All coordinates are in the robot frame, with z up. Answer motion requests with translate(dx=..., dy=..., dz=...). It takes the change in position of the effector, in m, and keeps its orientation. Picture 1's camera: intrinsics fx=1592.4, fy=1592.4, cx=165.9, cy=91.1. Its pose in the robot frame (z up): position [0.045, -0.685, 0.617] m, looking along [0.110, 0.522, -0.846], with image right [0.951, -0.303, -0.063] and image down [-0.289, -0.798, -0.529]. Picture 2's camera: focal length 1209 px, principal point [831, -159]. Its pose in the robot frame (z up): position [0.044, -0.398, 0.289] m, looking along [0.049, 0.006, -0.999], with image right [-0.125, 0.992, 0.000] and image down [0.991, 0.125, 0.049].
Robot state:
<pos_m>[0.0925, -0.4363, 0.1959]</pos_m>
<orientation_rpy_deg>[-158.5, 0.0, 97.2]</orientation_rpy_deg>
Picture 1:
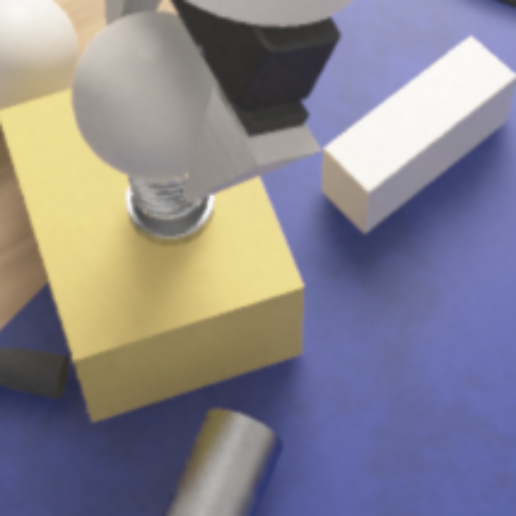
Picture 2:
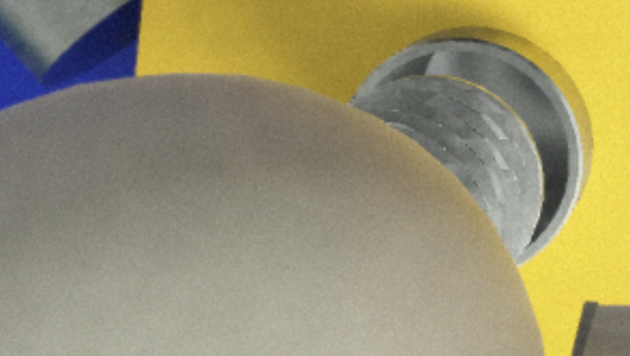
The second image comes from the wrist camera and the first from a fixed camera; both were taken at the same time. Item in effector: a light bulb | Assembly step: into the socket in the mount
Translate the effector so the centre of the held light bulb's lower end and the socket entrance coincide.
translate(dx=0.0000, dy=0.0002, dz=-0.0081)
